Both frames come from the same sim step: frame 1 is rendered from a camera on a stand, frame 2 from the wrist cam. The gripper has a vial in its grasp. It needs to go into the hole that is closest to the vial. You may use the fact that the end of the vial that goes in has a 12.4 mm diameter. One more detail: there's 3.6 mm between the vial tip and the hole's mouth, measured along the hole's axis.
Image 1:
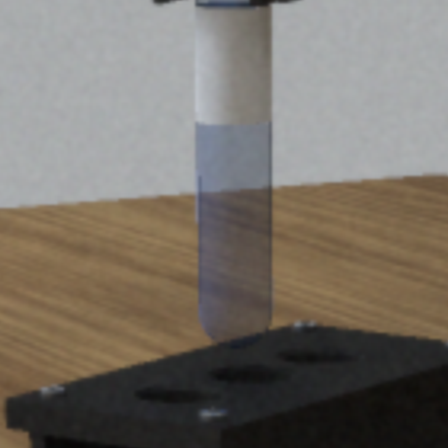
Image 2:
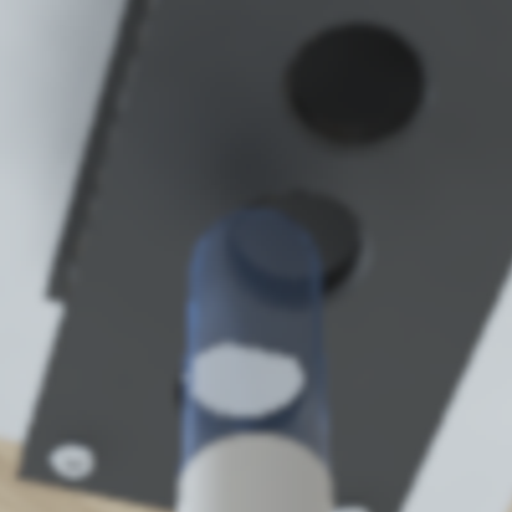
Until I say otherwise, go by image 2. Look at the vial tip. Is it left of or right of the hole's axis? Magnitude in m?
left, 0.004 m

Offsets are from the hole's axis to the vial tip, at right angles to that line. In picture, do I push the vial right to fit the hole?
Yes

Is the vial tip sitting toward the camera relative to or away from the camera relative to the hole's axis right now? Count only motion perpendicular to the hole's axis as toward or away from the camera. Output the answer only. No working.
toward

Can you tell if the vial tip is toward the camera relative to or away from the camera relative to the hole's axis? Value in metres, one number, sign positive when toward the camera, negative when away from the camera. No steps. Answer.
0.004
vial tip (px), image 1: (236, 346)
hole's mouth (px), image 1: (252, 374)
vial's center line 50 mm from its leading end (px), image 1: (233, 45)
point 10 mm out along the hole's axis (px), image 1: (251, 314)
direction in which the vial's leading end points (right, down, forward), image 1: [0.01, 0.97, 0.23]
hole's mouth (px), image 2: (297, 252)
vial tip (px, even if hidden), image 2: (255, 238)
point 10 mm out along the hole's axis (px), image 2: (299, 310)
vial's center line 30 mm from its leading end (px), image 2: (255, 432)
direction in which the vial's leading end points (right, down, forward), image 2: [0.00, -0.59, 0.81]
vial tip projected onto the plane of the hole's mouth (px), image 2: (255, 218)
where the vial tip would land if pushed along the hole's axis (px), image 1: (236, 368)
